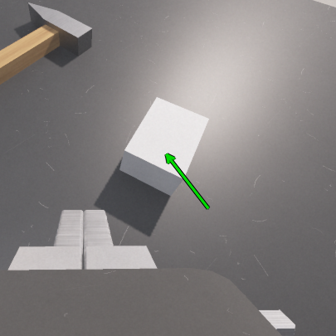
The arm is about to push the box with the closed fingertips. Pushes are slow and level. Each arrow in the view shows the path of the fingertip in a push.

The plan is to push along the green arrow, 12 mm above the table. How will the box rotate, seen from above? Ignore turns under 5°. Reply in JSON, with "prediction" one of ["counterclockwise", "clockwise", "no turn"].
{"prediction": "clockwise"}
